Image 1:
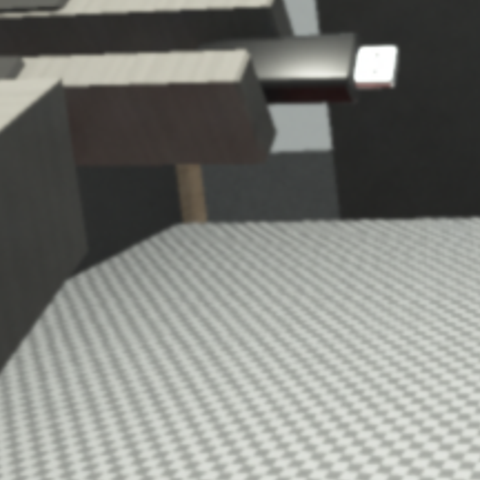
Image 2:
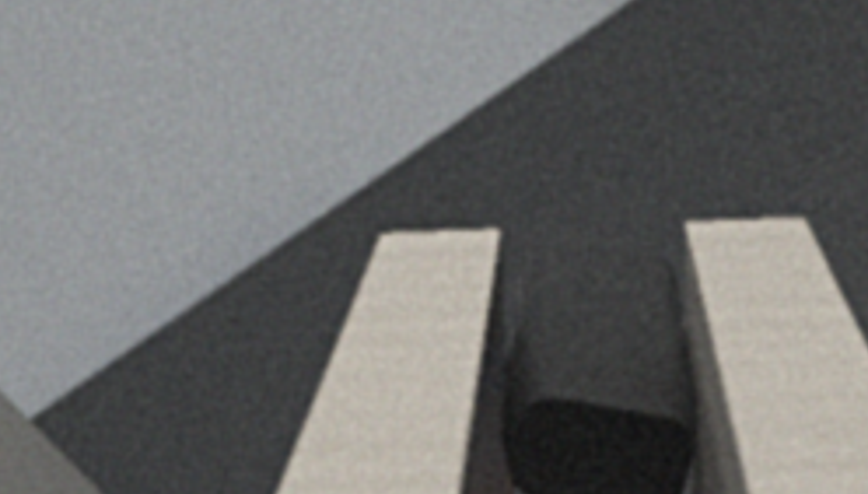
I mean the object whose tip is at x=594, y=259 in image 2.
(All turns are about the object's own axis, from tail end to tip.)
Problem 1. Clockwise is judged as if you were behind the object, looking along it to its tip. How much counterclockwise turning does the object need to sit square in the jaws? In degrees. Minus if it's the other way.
13
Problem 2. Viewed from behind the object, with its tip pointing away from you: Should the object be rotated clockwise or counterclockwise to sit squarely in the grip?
counterclockwise
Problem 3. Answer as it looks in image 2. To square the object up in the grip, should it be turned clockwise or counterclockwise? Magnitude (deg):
counterclockwise, 13°
